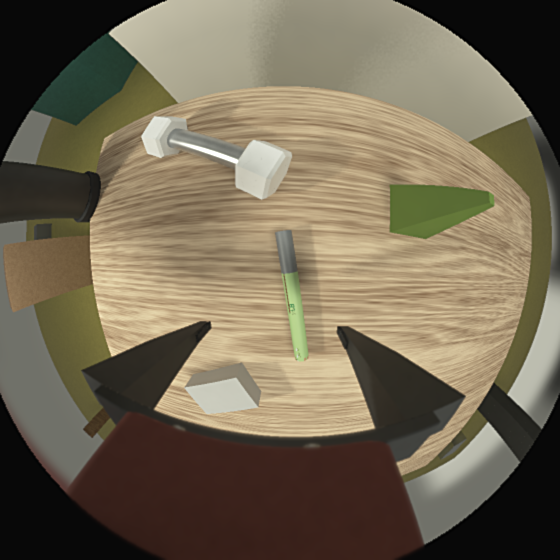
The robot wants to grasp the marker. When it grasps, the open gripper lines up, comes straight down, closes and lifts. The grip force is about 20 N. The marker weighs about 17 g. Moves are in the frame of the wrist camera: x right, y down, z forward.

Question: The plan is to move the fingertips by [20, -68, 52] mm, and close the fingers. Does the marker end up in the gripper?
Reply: Yes.

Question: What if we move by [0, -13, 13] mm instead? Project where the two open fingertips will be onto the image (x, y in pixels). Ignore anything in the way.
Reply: [216, 305] and [332, 309]

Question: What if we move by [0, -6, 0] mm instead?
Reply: [211, 316] and [337, 320]
